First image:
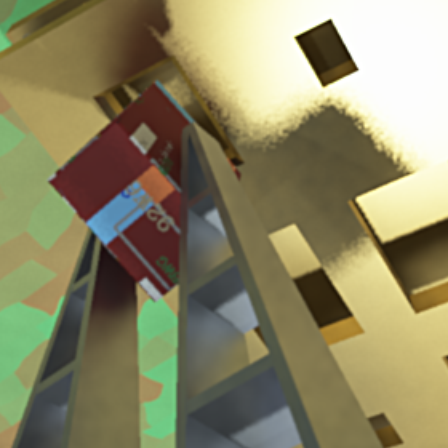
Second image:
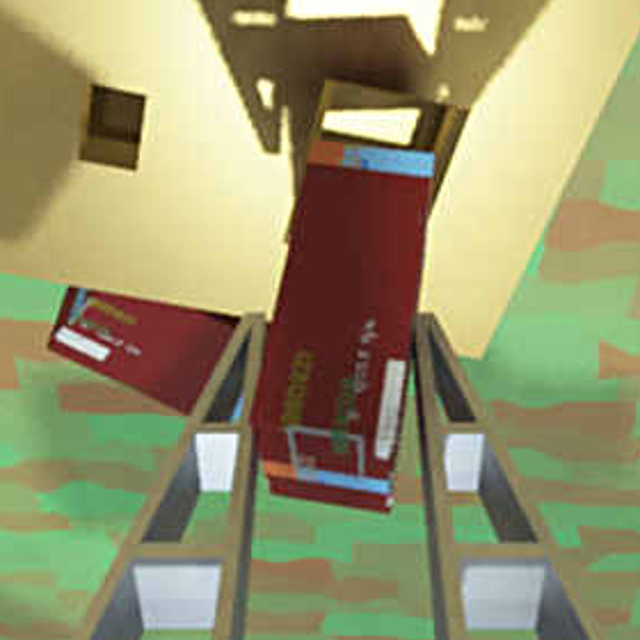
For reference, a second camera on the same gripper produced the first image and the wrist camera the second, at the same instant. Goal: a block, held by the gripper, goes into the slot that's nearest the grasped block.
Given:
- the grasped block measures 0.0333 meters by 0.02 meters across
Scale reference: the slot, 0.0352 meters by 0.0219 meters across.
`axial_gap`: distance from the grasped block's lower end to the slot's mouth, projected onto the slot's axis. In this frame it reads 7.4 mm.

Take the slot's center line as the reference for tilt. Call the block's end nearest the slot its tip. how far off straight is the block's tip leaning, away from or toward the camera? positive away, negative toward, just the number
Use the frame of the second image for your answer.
-17°
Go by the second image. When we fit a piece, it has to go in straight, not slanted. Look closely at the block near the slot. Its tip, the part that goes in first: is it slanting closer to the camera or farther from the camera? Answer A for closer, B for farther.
A
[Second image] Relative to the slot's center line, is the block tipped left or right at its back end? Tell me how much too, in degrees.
8° left
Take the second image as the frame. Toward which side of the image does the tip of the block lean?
Right
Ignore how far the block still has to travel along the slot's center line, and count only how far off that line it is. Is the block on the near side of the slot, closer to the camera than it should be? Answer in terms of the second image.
Yes
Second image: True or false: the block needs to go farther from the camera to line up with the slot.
True
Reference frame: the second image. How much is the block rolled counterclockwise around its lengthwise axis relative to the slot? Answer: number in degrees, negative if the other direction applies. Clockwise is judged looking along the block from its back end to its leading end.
13
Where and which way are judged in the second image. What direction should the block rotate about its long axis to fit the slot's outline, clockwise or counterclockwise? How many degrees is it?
13° clockwise
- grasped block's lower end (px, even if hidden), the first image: (171, 149)
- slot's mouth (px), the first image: (170, 130)
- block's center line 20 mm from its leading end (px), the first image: (159, 171)
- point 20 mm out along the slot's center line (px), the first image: (166, 172)
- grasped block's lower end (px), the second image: (373, 200)
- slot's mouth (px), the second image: (371, 180)
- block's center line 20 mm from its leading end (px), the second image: (355, 301)
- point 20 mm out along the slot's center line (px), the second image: (371, 255)
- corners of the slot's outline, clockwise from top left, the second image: (334, 90), (457, 116), (403, 259), (293, 238)
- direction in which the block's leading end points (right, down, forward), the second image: [0.17, -0.81, 0.56]
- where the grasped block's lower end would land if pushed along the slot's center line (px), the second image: (373, 173)
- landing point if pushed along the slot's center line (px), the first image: (173, 134)
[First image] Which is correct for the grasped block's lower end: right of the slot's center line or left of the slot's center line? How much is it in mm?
0.9 mm right
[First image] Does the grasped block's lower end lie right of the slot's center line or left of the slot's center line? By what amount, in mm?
0.9 mm right
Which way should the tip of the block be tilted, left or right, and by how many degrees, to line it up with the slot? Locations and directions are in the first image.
Left, 7 degrees
